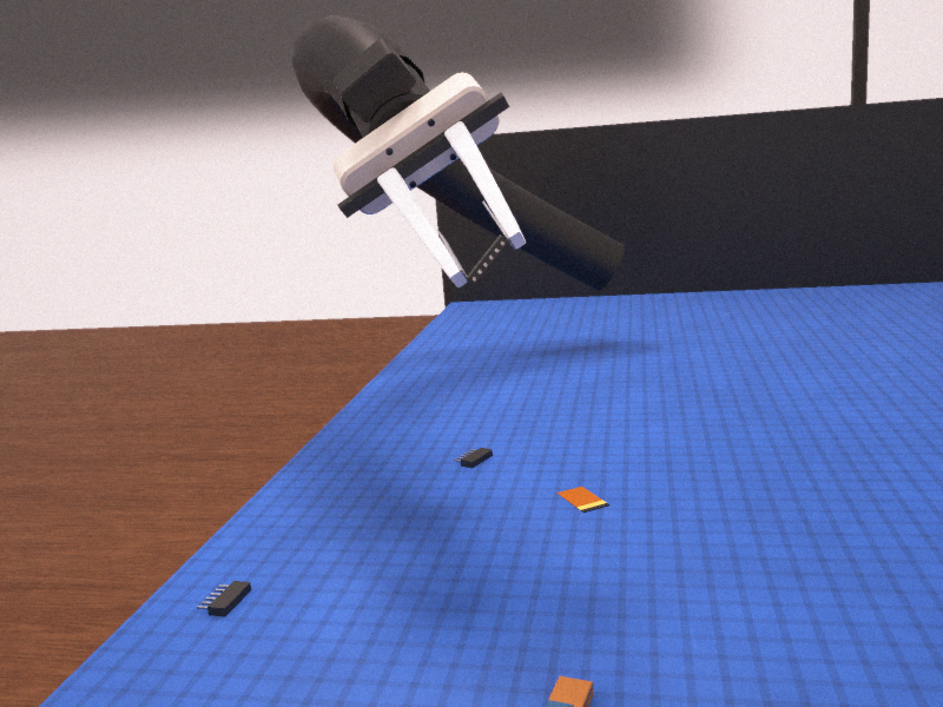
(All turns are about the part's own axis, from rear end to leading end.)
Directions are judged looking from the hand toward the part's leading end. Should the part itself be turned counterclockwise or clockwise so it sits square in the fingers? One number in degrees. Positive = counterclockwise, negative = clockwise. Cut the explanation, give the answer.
18
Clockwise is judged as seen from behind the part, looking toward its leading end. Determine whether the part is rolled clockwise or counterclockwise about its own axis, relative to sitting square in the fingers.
Clockwise
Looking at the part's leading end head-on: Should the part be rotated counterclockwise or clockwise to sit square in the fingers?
Clockwise
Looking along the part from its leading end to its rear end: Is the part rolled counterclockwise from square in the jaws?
Yes
